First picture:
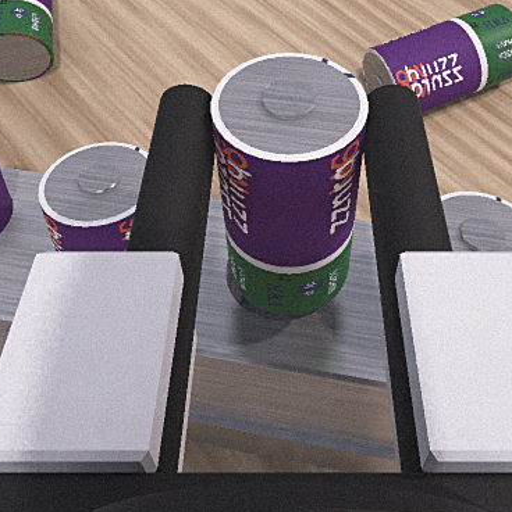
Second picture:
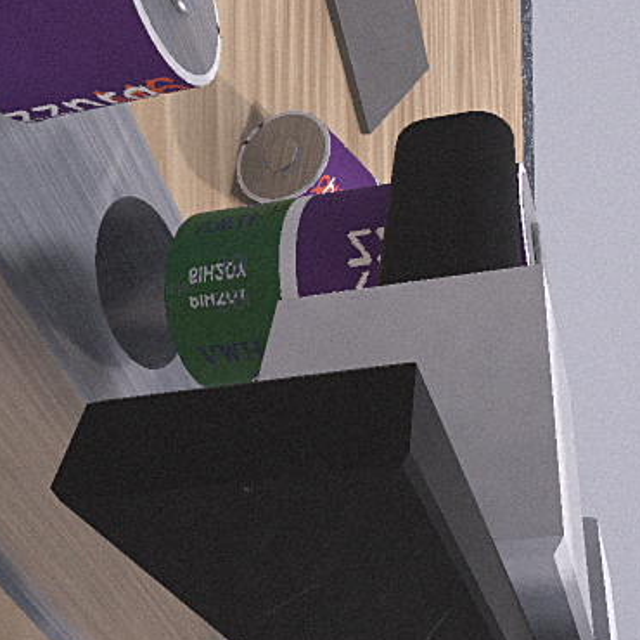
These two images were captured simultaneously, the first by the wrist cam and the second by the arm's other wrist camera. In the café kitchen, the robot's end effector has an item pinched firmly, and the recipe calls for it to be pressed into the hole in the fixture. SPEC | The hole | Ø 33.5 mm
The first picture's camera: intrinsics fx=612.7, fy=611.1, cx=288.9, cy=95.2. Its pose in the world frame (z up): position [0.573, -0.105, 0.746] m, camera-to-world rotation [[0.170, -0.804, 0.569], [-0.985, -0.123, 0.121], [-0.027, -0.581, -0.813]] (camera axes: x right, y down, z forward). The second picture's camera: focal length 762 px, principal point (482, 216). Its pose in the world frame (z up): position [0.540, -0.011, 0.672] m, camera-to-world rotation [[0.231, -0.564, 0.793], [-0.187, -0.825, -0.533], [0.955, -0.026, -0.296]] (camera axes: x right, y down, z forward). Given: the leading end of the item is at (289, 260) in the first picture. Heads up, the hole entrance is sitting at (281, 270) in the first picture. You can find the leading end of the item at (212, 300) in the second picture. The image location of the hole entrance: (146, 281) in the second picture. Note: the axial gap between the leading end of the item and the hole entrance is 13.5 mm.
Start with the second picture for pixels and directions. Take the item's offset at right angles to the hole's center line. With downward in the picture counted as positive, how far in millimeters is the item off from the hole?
+5.9 mm
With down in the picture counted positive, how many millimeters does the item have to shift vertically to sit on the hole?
-5.9 mm
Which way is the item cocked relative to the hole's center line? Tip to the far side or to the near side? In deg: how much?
far side, 5 degrees
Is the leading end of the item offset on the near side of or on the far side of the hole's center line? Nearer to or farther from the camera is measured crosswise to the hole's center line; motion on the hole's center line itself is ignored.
near side
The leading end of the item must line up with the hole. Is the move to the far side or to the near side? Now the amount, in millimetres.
far side, 3.4 mm
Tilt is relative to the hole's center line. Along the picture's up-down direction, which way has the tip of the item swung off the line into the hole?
Upward
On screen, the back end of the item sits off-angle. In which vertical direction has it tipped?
Down
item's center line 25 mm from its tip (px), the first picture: (289, 205)
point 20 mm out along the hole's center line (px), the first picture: (283, 226)
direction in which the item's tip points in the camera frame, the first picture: [0.00, 0.73, 0.68]
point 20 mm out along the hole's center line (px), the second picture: (247, 262)
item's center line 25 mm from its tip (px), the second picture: (340, 282)
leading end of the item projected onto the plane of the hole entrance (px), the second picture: (143, 314)
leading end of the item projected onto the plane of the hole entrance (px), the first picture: (288, 289)
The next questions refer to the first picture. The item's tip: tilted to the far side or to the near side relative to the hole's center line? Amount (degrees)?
far side, 5 degrees
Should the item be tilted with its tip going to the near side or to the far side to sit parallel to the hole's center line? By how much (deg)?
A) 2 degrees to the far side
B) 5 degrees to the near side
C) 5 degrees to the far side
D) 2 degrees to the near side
B
